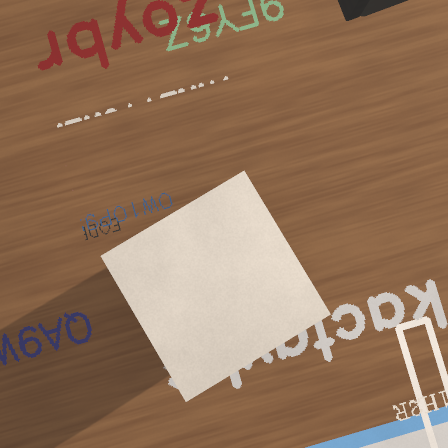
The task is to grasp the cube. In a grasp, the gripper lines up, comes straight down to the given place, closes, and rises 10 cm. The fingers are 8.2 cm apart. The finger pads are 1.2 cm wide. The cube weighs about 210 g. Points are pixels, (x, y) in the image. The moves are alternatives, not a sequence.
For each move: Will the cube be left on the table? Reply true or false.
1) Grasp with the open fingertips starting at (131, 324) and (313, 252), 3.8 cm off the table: false
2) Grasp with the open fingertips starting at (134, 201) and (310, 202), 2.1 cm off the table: true
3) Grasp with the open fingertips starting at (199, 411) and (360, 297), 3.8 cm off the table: true
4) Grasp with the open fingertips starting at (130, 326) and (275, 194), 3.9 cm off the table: false
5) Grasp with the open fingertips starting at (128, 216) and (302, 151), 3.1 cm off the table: true
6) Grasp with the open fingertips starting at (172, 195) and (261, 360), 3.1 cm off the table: false
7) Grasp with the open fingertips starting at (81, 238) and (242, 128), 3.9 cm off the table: true
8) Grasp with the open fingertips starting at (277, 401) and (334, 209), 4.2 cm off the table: true
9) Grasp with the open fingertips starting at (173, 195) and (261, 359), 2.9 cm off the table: false
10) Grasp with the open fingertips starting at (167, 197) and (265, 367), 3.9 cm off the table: false
